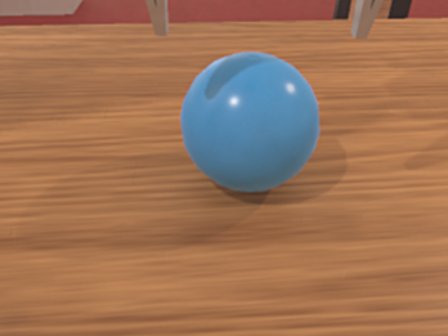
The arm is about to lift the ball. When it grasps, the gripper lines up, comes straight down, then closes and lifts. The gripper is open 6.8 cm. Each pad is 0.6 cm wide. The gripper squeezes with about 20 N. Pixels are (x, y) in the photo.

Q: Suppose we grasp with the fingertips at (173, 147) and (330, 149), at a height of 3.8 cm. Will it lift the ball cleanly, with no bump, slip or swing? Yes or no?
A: No
